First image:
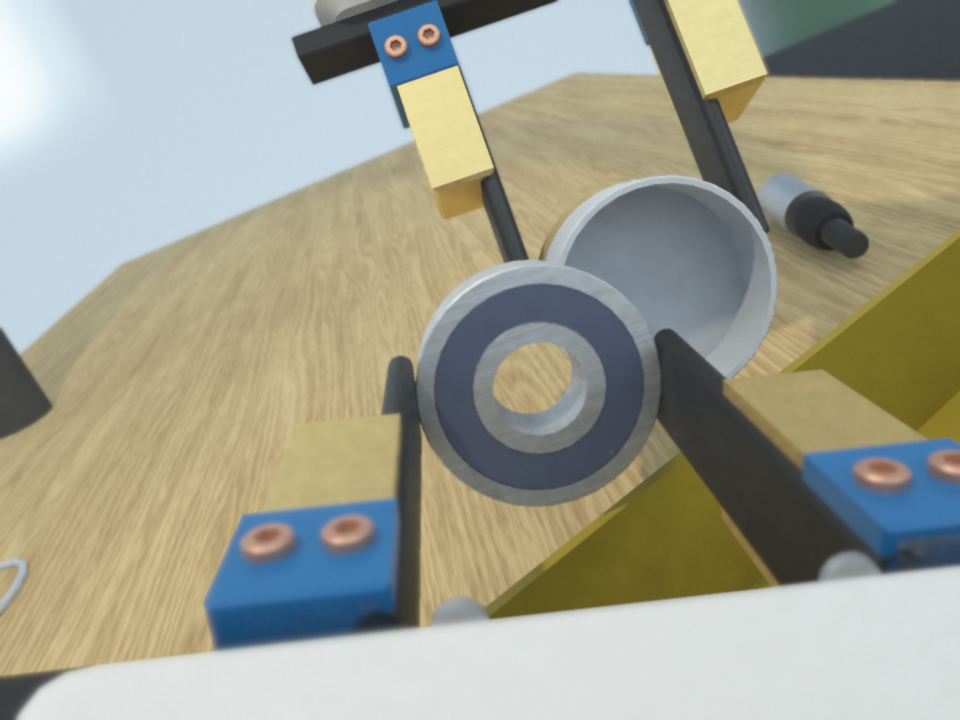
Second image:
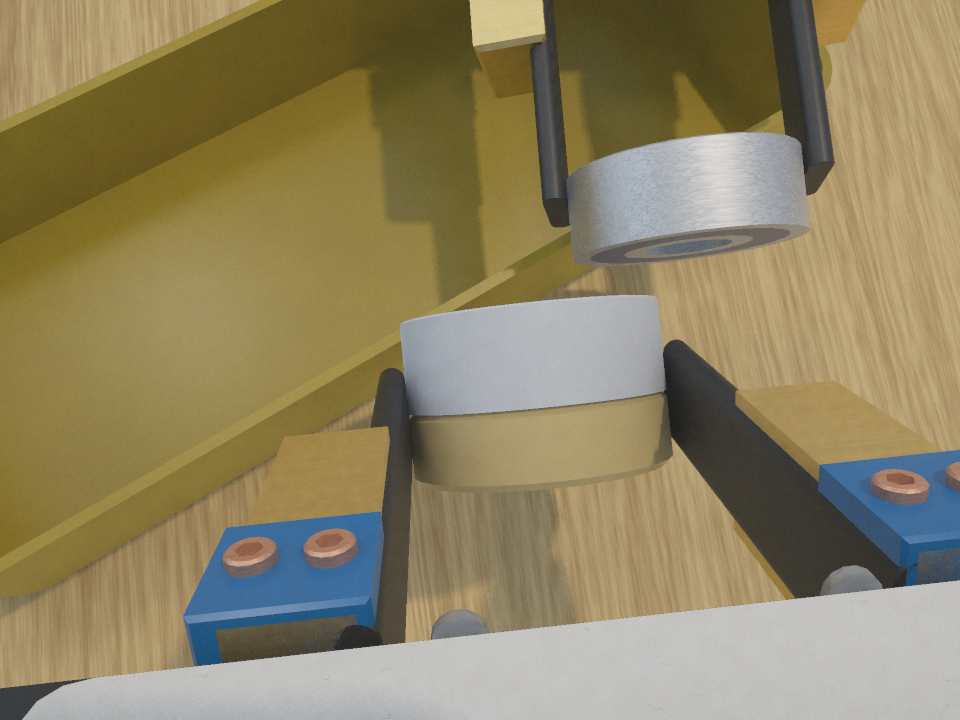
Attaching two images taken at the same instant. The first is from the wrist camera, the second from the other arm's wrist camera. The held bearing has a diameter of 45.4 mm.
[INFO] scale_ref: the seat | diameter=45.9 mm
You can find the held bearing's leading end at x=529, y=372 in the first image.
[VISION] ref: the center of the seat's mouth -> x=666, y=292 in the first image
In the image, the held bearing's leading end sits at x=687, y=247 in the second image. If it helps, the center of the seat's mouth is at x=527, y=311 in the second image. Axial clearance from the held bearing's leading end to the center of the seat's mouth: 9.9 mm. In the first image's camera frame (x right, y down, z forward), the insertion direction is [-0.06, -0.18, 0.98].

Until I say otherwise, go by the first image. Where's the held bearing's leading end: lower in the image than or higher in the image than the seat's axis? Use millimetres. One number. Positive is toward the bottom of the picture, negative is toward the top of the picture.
15
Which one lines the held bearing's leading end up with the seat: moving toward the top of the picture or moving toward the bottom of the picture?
up
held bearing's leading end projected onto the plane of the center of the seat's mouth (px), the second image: x=692, y=297
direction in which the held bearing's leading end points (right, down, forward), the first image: [-0.06, -0.18, 0.98]
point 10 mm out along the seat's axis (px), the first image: x=680, y=297
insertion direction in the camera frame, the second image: [0.10, 1.00, -0.01]
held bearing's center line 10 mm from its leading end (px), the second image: x=682, y=197
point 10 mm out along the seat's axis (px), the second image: x=521, y=259
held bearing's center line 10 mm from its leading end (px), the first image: x=535, y=382
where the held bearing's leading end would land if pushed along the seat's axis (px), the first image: x=523, y=363
